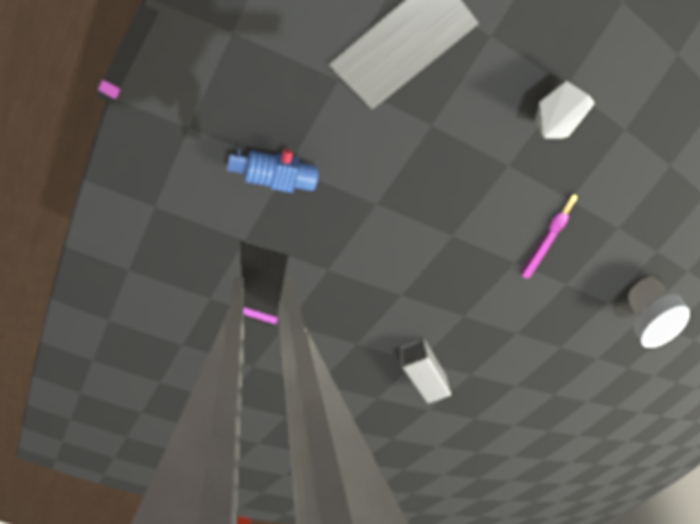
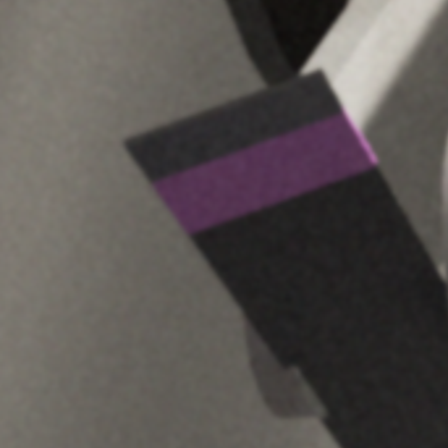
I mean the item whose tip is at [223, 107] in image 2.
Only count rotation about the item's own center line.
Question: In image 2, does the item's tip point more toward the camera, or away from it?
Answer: toward
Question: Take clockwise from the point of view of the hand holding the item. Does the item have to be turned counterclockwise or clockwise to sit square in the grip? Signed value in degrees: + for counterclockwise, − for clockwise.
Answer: 17
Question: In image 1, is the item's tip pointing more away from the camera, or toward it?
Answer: away
